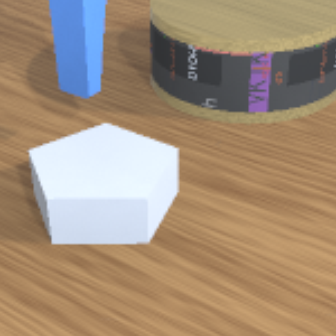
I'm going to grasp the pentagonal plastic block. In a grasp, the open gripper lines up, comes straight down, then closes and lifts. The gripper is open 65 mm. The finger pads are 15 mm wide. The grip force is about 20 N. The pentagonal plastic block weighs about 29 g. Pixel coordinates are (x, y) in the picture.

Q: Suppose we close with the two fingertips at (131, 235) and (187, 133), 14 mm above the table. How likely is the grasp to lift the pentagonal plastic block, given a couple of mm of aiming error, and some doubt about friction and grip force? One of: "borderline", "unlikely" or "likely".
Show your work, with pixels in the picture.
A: Way in: clear.
The fingers overlap it by 4 mm from their tips.
Width at the pads: 36 mm
Once gripped, the pads press on it about 20° from head-on.
Weight: about 29 g
Center of mass: (102, 184), 19 mm horizontally from the middle of where it's gripped
The pads can hold that.
Answer: likely
